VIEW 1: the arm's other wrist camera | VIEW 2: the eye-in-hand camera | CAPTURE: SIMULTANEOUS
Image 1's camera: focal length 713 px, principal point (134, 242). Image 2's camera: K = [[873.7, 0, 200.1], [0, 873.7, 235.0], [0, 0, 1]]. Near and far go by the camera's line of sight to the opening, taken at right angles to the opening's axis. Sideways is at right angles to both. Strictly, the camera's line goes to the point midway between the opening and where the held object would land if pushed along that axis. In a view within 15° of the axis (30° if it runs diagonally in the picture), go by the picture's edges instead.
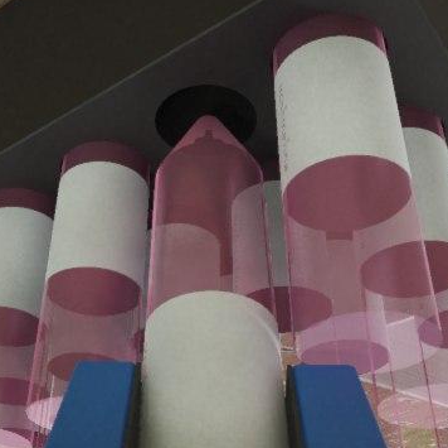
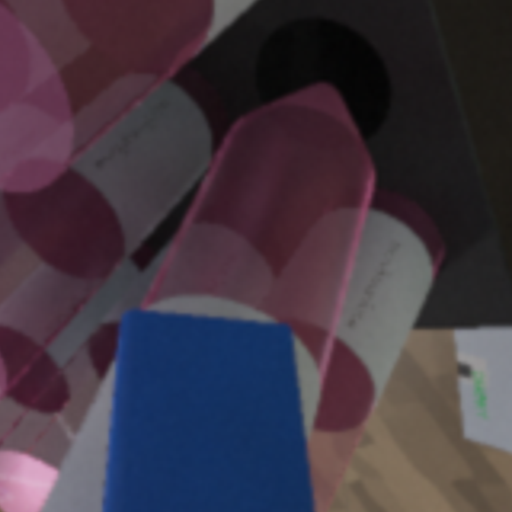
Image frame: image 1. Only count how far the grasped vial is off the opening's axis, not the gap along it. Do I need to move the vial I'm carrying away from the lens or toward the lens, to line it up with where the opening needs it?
I need to move it away from the lens.

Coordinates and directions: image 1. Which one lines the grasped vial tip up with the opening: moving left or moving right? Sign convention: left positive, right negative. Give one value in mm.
+0.5

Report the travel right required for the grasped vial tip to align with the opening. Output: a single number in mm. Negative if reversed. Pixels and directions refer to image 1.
-0.5

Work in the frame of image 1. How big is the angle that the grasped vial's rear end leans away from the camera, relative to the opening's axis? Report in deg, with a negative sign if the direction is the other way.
-10

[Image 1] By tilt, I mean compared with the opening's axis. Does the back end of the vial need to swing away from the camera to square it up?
Yes
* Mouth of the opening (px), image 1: (205, 122)
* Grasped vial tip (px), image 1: (208, 125)
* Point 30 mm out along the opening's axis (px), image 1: (204, 243)
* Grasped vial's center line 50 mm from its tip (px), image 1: (210, 320)
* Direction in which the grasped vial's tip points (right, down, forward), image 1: [0.06, -0.72, 0.69]
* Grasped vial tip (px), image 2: (322, 98)
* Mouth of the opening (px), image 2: (321, 86)
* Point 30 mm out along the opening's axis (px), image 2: (232, 195)
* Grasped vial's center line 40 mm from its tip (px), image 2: (252, 285)
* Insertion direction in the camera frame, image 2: [0.46, -0.56, 0.69]
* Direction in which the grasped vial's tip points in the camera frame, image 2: [0.29, -0.63, 0.72]
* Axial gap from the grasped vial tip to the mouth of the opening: 2.0 mm
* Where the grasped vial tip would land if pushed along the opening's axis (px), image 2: (327, 92)
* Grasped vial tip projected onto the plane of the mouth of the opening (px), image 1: (208, 118)
